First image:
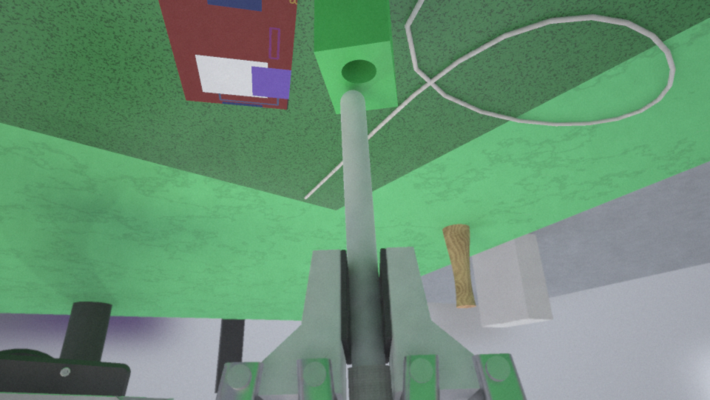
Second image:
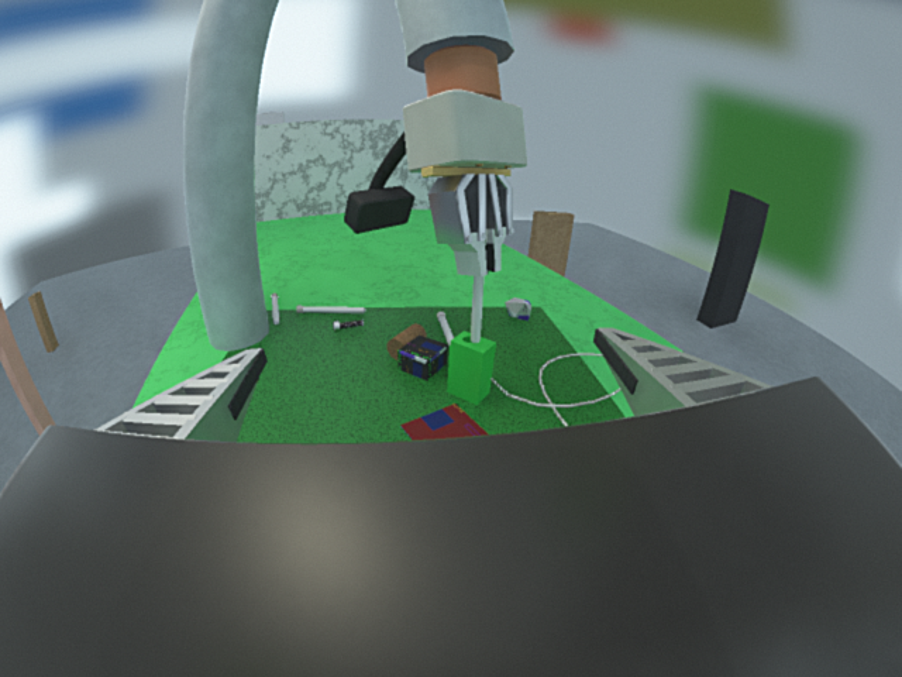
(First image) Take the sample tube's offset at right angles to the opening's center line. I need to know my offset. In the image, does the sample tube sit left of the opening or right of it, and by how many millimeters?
Left of it, 2.4 mm
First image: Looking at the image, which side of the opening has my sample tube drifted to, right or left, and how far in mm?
Left, 2.4 mm
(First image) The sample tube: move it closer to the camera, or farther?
Closer
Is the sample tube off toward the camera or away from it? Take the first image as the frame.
away
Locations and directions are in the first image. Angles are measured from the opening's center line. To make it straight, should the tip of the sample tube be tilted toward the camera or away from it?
The tip should be tilted 3° toward the camera.
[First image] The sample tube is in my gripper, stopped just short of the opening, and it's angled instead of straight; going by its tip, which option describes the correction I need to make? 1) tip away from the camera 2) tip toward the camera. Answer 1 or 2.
2
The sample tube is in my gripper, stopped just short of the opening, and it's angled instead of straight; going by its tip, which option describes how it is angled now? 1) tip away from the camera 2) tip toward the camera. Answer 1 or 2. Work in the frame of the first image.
1
